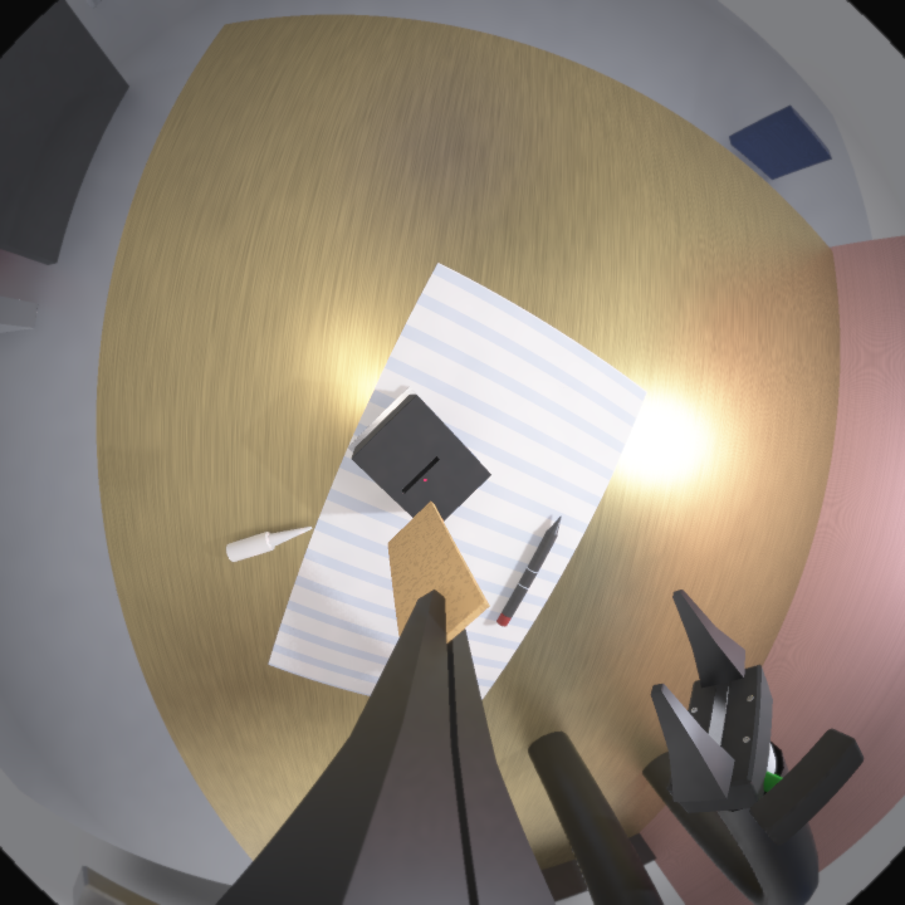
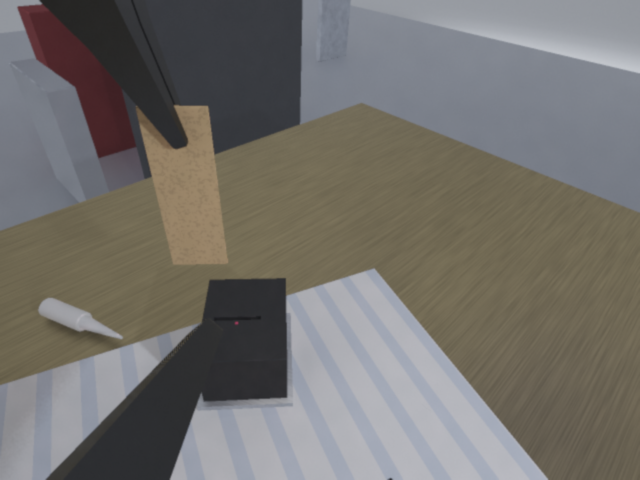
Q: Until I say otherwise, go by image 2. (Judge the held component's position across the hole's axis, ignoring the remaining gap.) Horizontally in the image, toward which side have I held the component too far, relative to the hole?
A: The left.
